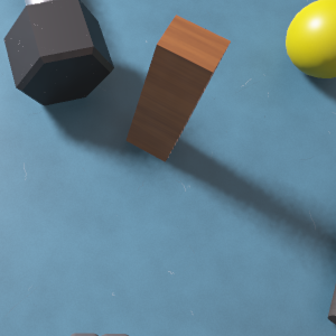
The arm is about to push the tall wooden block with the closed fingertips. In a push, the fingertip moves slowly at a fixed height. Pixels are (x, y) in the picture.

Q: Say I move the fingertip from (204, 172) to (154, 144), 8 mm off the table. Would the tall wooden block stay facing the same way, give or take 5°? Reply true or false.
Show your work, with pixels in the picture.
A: In the picture, it goes mostly left.
The center of mass is at (169, 99). Projected to the push's height, it's at (155, 133).
The push's line passes below the center of mass.
Pushing left, below the center of mass, turns it clockwise.
Answer: false
